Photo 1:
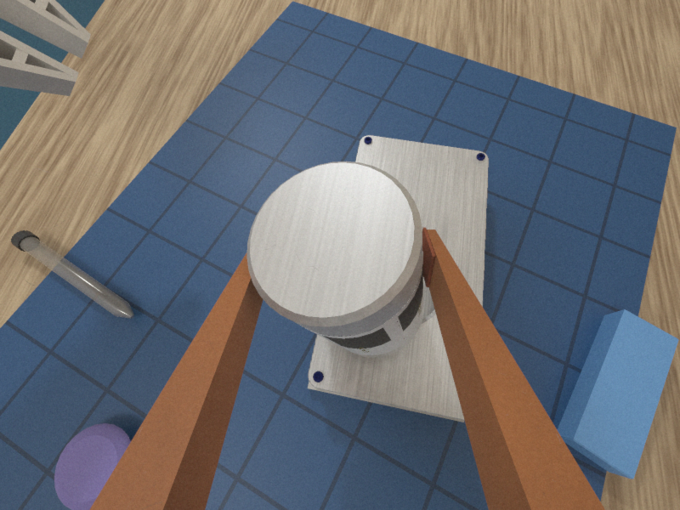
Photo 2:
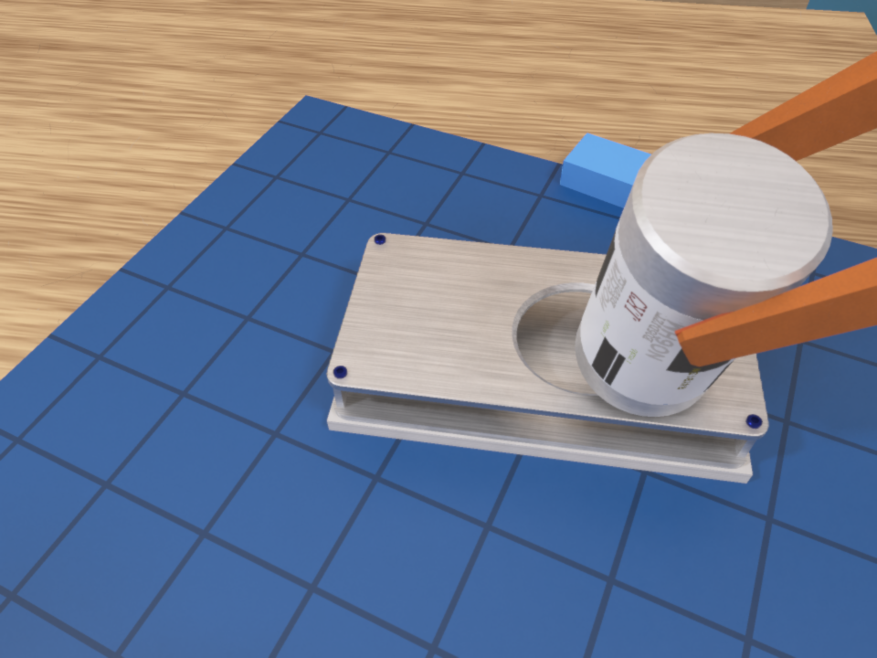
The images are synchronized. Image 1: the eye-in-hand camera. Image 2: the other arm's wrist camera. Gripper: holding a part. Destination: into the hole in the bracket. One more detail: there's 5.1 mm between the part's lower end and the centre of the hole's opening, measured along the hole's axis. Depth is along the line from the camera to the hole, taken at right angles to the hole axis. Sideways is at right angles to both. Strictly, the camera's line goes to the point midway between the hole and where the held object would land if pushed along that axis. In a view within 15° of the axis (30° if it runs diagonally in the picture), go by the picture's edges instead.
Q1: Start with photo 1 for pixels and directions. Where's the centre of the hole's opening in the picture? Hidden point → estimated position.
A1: (397, 276)
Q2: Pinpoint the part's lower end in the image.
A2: (373, 307)
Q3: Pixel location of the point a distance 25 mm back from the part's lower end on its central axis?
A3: (365, 294)
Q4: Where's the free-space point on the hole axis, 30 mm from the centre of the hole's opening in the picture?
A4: (405, 256)
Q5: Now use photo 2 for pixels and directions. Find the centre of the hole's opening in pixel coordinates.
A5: (584, 335)
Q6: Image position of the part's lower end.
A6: (642, 354)
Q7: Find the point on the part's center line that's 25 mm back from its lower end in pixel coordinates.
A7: (661, 322)
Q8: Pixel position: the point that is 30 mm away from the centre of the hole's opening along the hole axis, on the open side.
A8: (597, 282)
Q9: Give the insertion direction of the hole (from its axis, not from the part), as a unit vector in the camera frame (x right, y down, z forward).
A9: [0.01, 0.64, 0.77]
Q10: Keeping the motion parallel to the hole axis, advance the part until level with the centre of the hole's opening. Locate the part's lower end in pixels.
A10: (639, 362)
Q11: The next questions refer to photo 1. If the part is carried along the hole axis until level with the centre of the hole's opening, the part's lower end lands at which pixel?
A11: (372, 309)
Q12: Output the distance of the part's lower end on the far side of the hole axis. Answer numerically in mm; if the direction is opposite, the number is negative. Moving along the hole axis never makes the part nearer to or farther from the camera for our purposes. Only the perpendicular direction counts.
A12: -23
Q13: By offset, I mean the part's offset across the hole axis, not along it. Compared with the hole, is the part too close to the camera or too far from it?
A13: Too close
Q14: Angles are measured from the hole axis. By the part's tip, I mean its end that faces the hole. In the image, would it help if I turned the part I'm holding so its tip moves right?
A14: No
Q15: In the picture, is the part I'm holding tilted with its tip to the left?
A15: No
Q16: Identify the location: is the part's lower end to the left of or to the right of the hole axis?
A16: left
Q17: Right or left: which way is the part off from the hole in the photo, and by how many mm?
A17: Left, 6 mm
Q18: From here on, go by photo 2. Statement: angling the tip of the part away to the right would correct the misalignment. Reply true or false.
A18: true
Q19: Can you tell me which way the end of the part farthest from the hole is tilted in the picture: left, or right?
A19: Right
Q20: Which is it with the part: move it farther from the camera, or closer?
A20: Move it farther from the camera, 5 mm.
